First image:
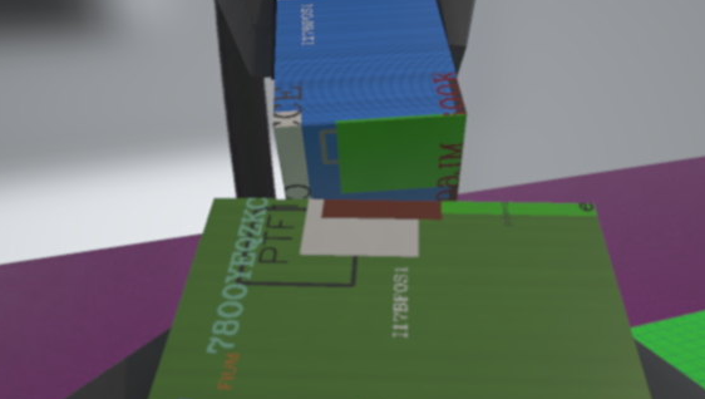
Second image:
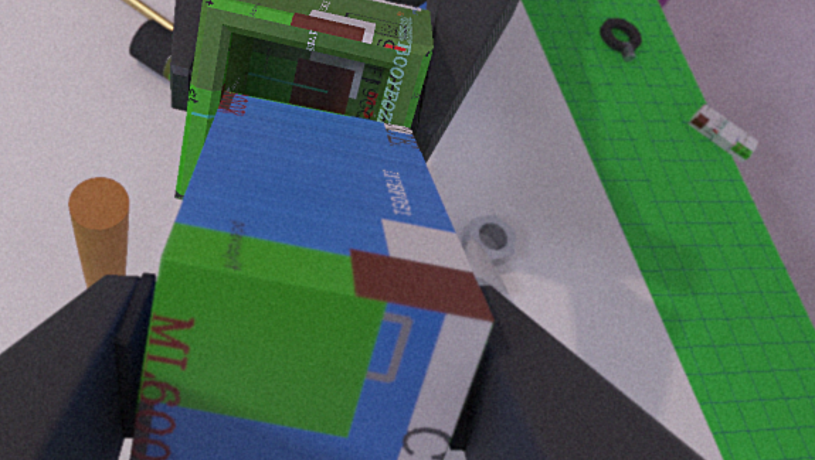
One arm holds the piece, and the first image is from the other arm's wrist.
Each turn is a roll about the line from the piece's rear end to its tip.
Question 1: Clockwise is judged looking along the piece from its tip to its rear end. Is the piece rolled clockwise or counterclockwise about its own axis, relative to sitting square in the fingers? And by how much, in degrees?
counterclockwise, 11°
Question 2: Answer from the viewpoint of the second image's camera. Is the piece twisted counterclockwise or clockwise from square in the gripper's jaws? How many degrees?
clockwise, 11°
